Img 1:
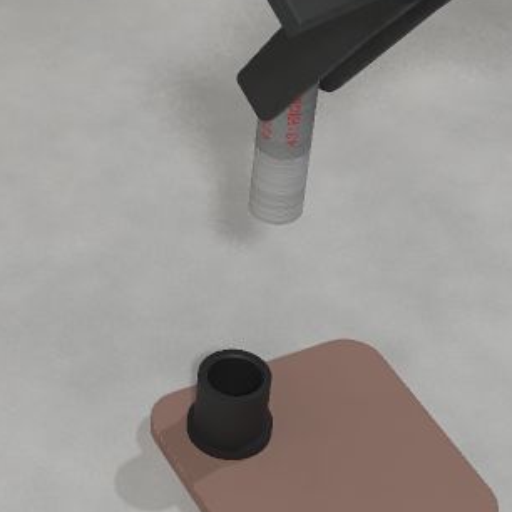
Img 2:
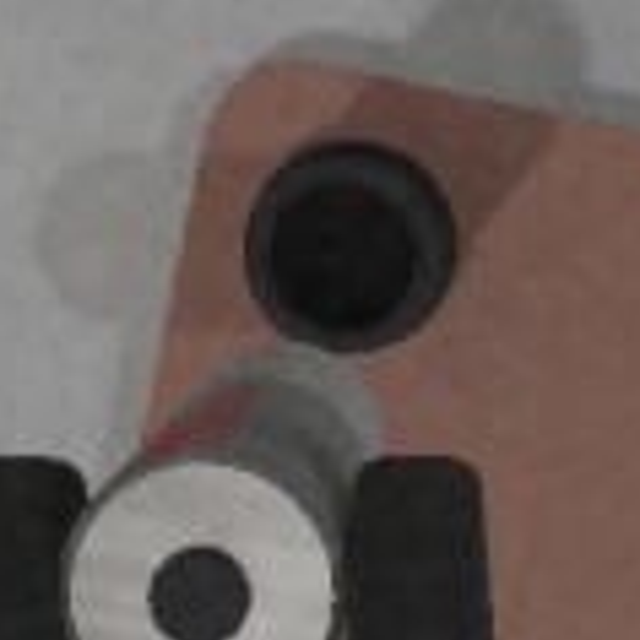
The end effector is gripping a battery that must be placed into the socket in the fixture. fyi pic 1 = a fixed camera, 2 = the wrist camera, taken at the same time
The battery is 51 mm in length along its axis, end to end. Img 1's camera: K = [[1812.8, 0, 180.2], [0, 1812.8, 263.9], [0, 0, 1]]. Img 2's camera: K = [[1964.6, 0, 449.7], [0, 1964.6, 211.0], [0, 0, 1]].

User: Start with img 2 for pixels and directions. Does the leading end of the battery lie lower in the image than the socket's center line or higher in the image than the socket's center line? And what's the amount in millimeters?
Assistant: lower, 9.0 mm

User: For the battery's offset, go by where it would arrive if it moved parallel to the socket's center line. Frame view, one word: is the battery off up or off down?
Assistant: down

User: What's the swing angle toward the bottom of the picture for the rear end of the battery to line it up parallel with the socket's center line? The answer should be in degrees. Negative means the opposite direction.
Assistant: 0

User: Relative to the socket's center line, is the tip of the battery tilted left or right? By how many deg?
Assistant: 0°

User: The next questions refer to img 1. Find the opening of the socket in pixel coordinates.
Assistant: (234, 375)

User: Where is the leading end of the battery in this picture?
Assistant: (275, 208)

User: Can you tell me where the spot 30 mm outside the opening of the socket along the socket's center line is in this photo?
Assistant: (242, 299)

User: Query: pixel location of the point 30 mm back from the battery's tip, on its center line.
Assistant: (286, 116)

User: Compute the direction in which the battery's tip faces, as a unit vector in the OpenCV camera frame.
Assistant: [-0.05, 0.75, 0.66]

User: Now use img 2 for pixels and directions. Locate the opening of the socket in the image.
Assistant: (342, 257)

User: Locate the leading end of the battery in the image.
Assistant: (286, 436)

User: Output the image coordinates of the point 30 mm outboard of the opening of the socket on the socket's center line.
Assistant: (325, 277)

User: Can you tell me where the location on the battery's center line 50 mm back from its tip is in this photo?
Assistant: (201, 594)

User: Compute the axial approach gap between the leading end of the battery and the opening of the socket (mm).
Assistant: 69.6 mm

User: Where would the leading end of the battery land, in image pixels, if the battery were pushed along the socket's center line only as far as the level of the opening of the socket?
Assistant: (339, 338)

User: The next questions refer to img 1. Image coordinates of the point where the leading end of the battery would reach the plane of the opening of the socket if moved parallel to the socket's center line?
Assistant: (254, 393)
